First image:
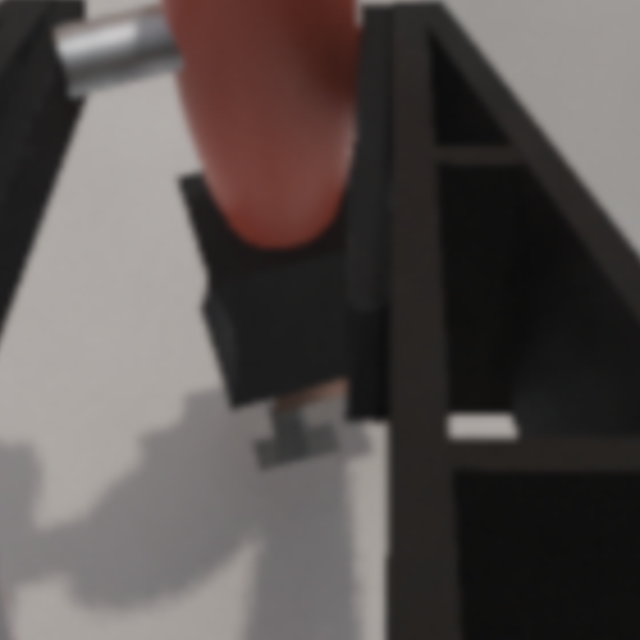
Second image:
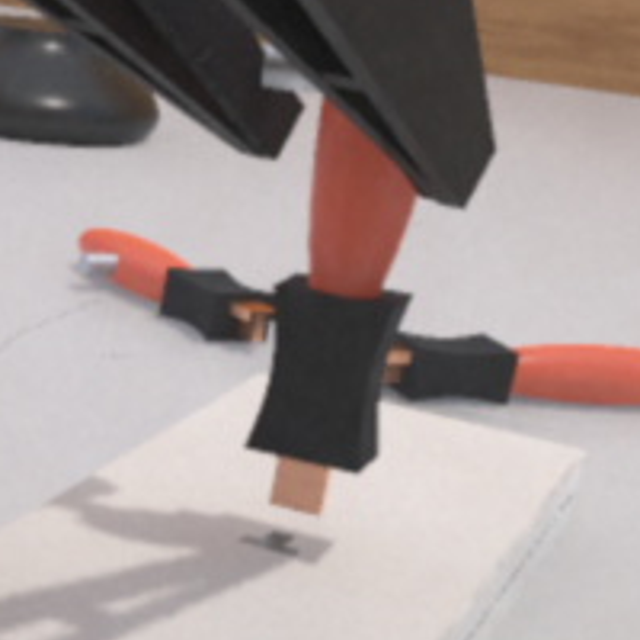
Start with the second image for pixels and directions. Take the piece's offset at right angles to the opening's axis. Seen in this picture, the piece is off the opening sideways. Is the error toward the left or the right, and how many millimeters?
Toward the right, 2 mm

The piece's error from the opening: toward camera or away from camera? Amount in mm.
Away from camera, 1 mm.

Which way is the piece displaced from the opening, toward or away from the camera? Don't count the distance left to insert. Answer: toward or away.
away

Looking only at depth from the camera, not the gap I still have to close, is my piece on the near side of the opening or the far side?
It's on the far side.
